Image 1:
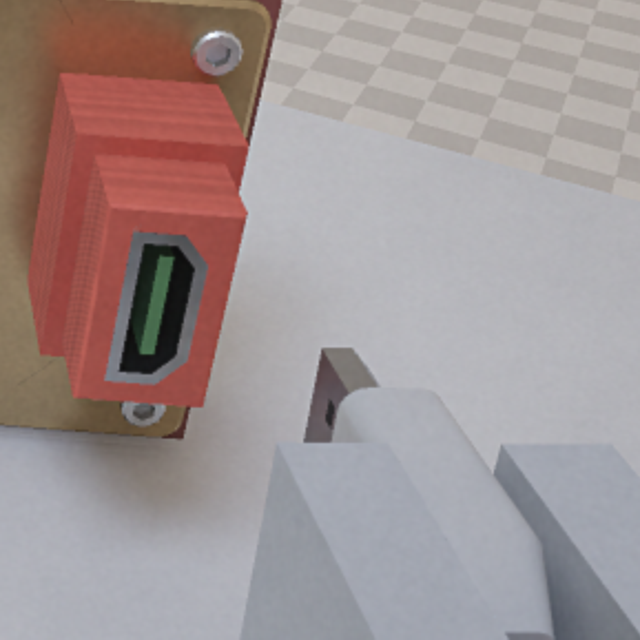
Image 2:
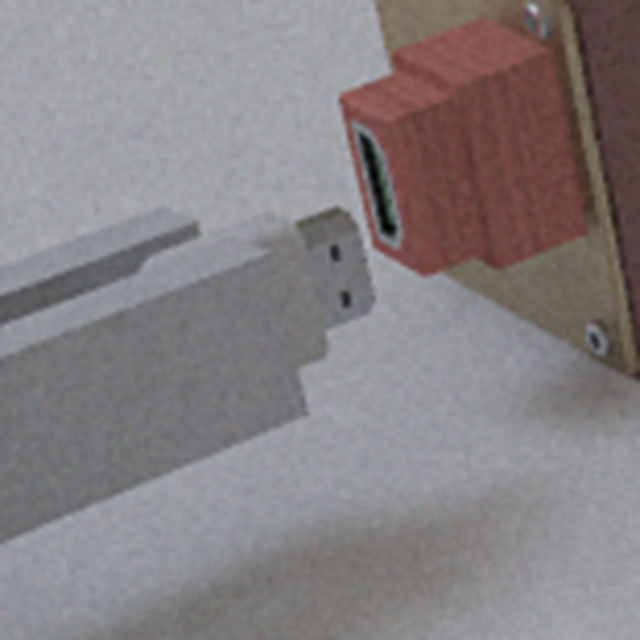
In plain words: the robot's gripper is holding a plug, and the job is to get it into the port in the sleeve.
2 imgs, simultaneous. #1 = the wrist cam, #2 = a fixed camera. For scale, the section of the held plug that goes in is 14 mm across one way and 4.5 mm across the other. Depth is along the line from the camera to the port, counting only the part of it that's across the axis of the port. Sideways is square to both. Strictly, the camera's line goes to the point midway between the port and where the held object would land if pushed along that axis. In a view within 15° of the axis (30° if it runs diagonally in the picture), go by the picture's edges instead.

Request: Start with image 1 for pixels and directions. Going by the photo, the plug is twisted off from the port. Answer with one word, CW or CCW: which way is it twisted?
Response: CCW
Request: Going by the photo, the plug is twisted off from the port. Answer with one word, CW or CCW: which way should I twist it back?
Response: CW
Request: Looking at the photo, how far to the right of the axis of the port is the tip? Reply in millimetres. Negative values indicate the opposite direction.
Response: +11.3
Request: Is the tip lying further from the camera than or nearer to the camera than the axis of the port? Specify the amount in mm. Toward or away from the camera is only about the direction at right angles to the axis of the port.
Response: 7.8 mm further
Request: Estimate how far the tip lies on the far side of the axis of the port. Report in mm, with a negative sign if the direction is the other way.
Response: +7.8
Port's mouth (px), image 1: [158, 311]
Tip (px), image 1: [332, 413]
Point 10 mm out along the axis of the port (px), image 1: [177, 374]
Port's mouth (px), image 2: [379, 187]
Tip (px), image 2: [359, 260]
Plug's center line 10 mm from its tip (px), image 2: [292, 287]
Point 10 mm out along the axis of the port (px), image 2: [313, 213]
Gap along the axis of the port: 11.8 mm
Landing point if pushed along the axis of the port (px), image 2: [437, 229]
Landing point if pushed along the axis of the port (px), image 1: [297, 335]
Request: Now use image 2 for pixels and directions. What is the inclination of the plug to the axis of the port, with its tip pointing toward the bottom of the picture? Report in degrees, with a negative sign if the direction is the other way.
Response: 0
